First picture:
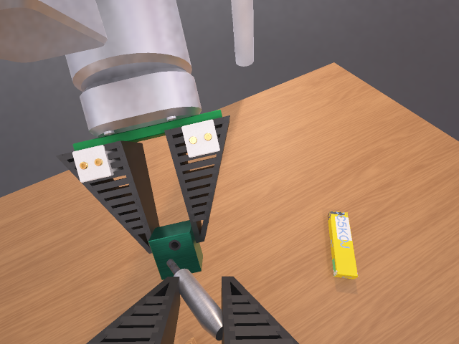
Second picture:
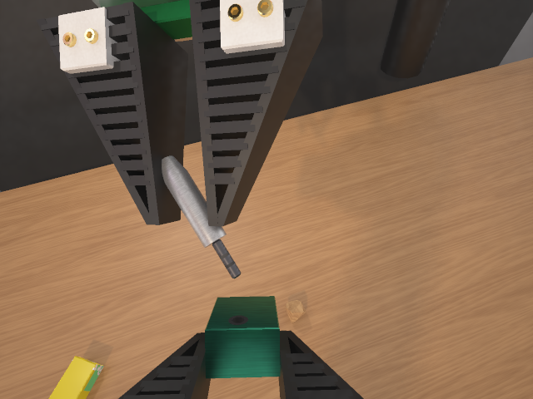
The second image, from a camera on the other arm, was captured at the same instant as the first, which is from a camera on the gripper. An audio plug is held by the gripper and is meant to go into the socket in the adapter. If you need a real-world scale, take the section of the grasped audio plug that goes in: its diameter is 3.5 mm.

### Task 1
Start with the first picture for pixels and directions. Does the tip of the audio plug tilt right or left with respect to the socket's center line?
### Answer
Left
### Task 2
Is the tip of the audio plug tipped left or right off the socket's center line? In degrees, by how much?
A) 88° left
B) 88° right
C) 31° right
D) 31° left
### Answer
D
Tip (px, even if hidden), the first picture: (169, 261)
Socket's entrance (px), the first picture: (174, 245)
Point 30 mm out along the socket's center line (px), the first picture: (162, 282)
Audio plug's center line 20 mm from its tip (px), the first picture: (187, 285)
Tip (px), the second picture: (237, 276)
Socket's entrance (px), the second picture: (238, 320)
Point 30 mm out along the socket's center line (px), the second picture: (236, 231)
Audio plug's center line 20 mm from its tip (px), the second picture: (206, 226)
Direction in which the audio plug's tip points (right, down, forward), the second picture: [0.54, 0.84, -0.08]
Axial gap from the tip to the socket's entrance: 15 mm
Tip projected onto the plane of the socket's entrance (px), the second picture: (238, 320)
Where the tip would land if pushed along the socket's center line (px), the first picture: (174, 245)
